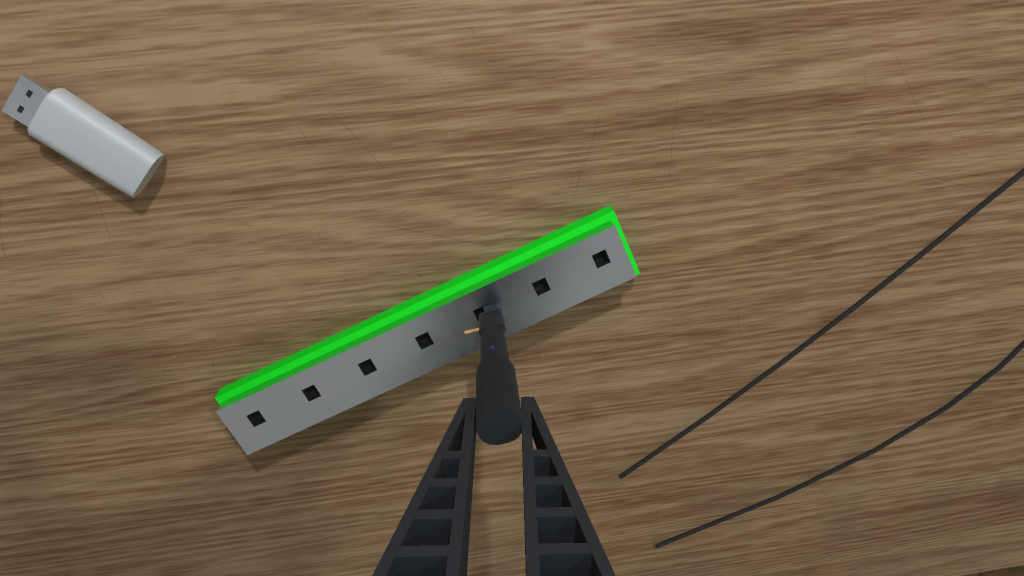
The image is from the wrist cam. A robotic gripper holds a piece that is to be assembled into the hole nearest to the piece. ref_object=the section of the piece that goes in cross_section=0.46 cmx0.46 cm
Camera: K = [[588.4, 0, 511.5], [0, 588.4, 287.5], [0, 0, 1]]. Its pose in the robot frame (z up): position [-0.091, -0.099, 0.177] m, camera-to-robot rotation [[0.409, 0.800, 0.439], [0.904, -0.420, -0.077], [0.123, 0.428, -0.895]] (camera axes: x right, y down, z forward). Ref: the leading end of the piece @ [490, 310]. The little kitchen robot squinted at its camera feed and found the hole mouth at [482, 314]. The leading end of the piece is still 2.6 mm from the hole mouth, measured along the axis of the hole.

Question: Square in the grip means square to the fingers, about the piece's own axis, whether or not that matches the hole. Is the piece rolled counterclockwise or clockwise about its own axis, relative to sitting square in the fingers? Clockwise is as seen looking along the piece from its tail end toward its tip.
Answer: counterclockwise

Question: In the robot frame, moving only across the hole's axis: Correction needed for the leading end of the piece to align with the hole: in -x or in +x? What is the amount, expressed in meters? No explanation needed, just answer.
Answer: 0.0006 m +x

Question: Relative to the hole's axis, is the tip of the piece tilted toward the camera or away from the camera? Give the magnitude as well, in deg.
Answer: 0 deg

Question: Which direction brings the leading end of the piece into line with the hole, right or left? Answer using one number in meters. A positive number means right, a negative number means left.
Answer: -0.0034

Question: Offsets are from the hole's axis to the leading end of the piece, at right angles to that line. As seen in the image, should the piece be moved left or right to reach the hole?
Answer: Left

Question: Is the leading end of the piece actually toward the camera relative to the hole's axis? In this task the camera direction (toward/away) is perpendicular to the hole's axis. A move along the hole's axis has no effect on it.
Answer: yes

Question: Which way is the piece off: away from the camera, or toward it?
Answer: toward

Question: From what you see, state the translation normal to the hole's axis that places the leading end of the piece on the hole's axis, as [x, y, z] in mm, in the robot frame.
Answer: [0.6, -3.9, 0.1]

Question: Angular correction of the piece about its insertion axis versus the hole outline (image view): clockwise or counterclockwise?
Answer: counterclockwise

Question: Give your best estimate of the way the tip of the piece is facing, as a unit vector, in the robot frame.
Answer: [0.15, 0.00, -0.99]
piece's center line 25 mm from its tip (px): [492, 335]
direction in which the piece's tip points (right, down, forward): [-0.06, -0.30, 0.95]
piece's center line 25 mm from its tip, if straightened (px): [492, 335]
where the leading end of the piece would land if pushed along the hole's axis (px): [490, 308]
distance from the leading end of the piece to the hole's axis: 0.0040 m
